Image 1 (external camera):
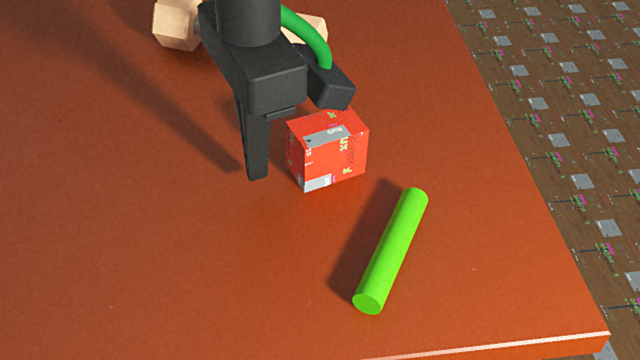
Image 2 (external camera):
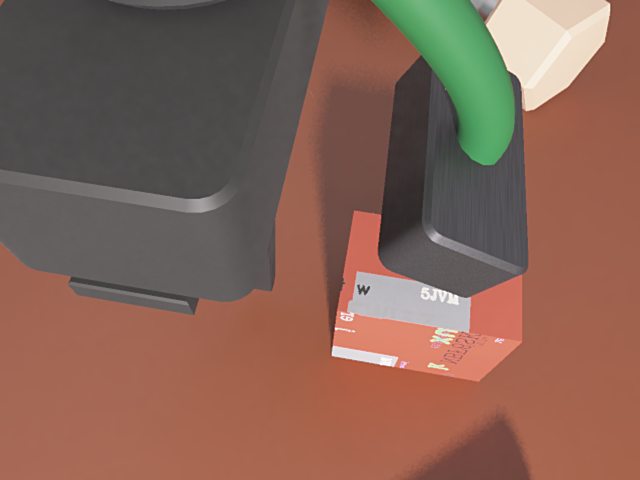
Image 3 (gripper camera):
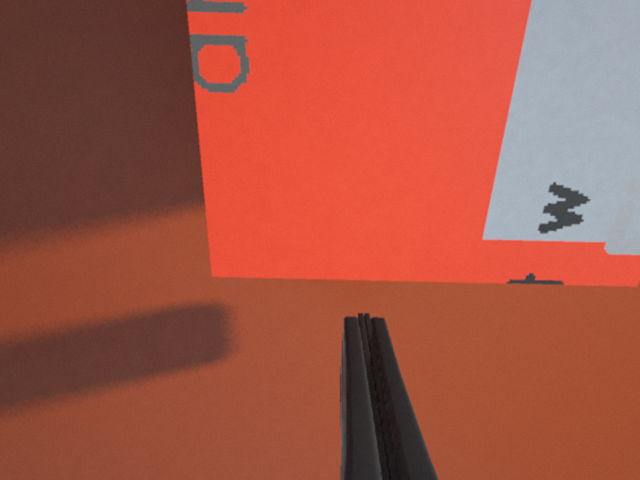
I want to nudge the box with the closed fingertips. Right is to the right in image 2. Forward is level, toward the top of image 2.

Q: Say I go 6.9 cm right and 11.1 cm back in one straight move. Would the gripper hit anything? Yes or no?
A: Yes
